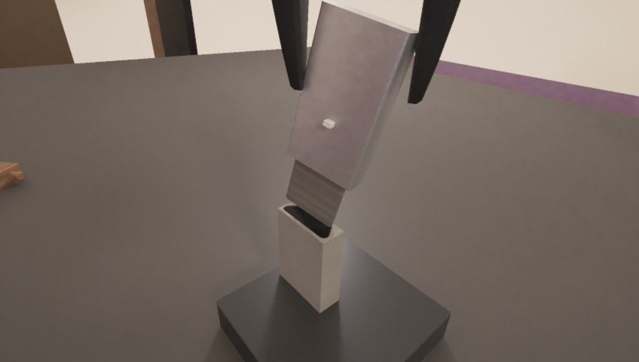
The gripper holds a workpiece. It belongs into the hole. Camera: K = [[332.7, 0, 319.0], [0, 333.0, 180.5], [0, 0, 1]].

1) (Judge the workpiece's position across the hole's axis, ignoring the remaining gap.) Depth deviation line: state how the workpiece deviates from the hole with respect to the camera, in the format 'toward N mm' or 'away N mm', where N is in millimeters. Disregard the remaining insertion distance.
away 2.2 mm

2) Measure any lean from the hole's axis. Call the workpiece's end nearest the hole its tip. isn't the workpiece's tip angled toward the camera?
no

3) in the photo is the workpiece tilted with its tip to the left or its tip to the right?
left

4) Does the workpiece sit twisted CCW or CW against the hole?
It sits twisted 15° CCW.
